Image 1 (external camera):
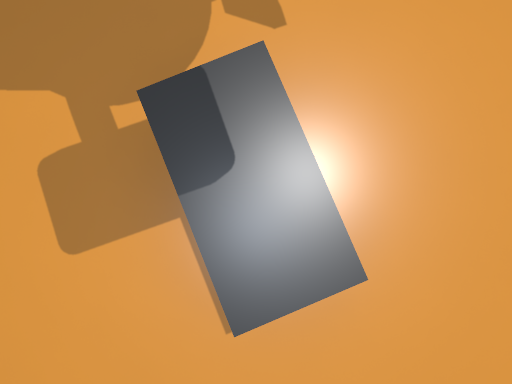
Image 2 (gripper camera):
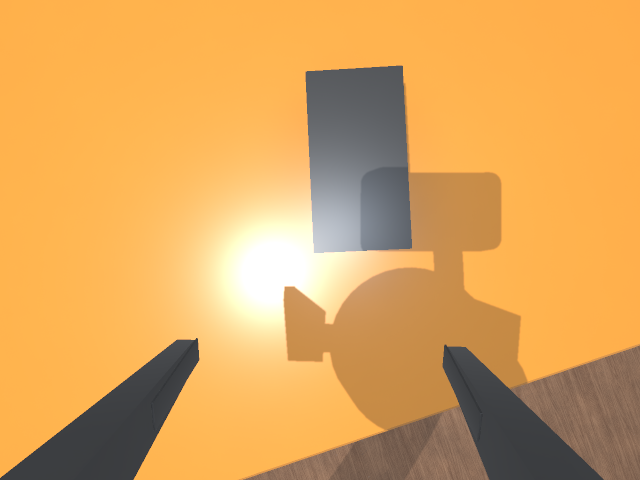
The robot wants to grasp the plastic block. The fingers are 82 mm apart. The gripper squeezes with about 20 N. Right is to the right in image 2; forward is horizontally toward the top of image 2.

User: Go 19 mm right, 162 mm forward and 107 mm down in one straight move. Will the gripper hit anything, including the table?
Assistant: No.
